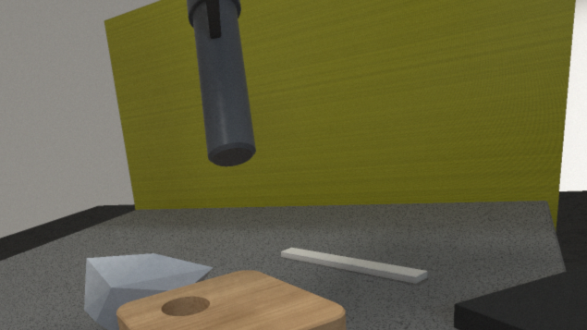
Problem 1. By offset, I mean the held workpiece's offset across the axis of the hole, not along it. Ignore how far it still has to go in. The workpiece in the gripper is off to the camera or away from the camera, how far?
Away from the camera, 26.4 mm.
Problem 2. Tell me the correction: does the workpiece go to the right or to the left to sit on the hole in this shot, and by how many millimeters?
To the left, 34.0 millimeters
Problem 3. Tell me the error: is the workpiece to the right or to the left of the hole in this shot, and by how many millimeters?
To the right, 34.0 millimeters
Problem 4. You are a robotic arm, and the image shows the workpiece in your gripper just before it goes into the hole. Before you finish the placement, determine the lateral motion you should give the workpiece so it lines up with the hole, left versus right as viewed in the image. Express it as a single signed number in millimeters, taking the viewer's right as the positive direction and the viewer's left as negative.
-34.0 mm
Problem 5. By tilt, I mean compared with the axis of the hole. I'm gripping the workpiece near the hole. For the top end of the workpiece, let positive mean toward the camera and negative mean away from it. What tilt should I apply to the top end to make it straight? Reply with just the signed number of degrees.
31
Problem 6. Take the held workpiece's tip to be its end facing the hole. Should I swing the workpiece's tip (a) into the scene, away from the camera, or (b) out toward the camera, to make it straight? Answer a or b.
a
